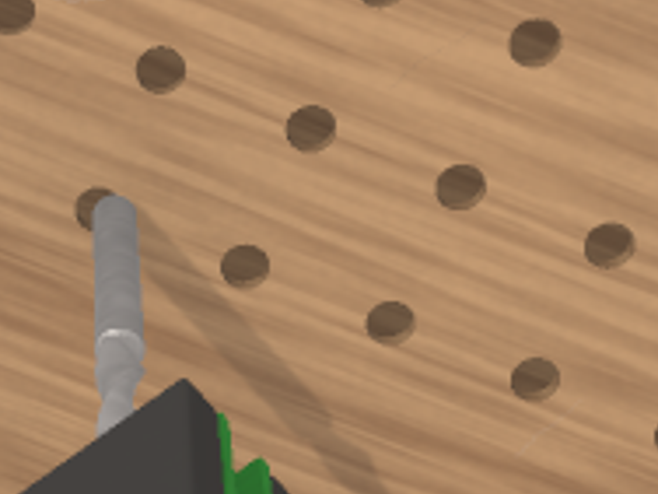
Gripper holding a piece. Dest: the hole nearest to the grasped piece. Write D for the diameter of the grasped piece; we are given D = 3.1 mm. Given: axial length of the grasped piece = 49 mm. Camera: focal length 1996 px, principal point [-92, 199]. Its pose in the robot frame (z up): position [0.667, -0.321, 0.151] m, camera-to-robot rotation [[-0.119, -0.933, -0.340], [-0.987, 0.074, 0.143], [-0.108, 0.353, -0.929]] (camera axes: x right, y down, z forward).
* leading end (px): [114, 213]
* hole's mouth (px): [99, 210]
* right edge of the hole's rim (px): [123, 211]
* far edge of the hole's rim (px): [98, 233]
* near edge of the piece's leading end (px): [115, 193]
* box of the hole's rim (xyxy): [74, 187, 123, 233]
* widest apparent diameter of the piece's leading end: 43 px
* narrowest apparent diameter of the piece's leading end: 39 px
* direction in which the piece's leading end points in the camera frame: [0.08, -0.39, 0.92]
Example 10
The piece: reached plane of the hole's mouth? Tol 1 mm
yes
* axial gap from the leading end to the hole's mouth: 0.7 mm
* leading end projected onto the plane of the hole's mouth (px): [114, 209]
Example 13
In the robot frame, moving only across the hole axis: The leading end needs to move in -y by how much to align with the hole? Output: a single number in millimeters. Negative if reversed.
-1.1
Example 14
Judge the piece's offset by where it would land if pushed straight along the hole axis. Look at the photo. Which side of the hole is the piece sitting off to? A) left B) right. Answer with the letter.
B
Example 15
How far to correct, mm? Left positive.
1.1 mm
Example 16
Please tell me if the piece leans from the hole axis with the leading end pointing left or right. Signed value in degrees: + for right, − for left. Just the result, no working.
-2
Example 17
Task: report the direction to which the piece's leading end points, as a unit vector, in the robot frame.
[0.04, 0.02, -1.00]
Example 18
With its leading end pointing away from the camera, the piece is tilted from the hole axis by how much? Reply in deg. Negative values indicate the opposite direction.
-2
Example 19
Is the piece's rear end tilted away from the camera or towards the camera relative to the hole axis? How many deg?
2° away
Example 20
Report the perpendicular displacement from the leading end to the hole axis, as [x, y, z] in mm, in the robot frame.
[0.0, 1.1, 0.0]
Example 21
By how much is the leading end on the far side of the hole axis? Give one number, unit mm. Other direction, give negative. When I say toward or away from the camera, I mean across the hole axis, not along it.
-0.1
